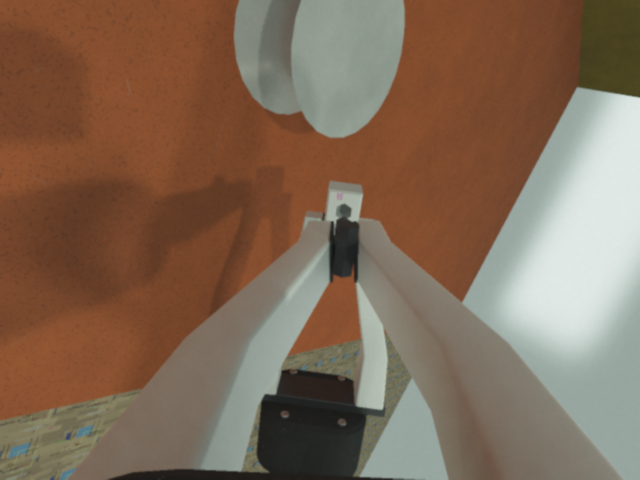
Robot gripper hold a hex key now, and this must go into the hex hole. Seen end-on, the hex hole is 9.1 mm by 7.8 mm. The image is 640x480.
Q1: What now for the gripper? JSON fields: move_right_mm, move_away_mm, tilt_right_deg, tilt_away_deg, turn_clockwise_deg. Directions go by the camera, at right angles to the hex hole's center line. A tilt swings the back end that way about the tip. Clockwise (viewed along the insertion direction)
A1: {"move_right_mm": 0.0, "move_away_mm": -0.1, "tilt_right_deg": 0, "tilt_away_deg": 1, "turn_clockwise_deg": 0}
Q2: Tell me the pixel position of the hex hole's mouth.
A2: (343, 211)
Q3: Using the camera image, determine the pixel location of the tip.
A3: (343, 224)
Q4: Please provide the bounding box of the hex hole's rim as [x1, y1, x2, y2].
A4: [335, 203, 351, 219]
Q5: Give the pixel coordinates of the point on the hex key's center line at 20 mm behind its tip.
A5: (343, 239)
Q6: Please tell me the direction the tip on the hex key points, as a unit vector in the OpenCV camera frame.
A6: [0.06, -0.37, 0.93]
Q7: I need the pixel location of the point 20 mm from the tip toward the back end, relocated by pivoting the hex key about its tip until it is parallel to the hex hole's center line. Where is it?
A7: (343, 240)
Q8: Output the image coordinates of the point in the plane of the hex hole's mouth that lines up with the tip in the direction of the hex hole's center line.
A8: (343, 211)
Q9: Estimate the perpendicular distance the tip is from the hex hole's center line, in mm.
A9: 0
